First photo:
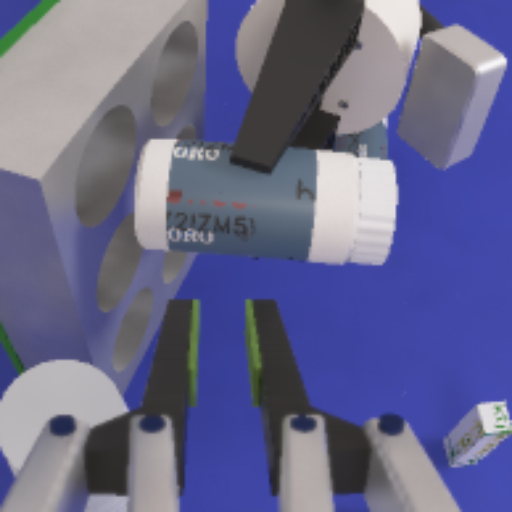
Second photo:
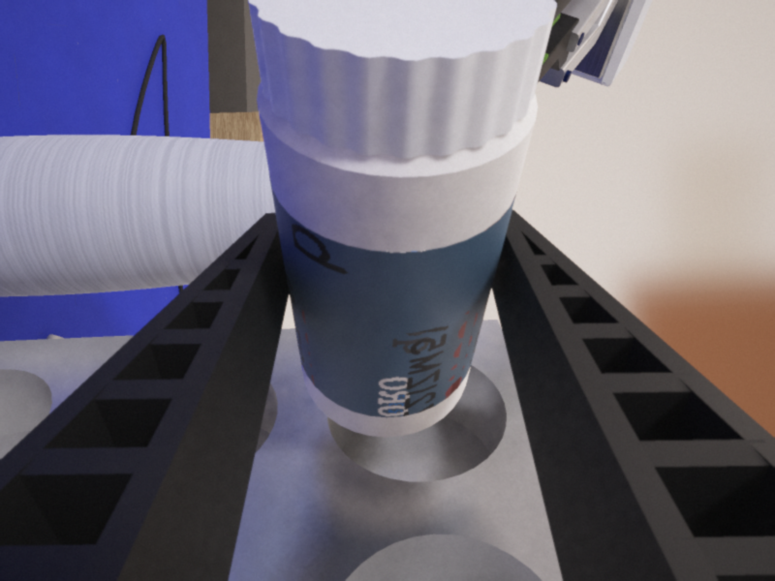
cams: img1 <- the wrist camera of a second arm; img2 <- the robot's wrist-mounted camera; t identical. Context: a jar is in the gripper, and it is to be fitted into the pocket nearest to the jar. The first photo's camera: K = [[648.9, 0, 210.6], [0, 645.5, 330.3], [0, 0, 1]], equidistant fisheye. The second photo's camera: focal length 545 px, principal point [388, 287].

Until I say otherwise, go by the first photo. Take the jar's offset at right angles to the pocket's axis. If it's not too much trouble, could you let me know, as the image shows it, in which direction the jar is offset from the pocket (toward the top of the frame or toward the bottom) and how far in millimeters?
Toward the bottom of the frame, 5 mm

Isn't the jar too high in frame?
No

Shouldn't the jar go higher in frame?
Yes

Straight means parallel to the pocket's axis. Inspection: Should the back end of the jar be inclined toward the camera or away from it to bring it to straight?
The back end should be inclined 9.2° toward the camera.

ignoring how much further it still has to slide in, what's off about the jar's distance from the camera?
it's too far

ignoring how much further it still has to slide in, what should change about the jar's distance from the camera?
make it closer

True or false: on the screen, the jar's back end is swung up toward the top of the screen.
True

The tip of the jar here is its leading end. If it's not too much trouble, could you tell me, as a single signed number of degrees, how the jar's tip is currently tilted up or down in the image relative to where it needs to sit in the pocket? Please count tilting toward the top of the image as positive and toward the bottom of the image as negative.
-13.8°
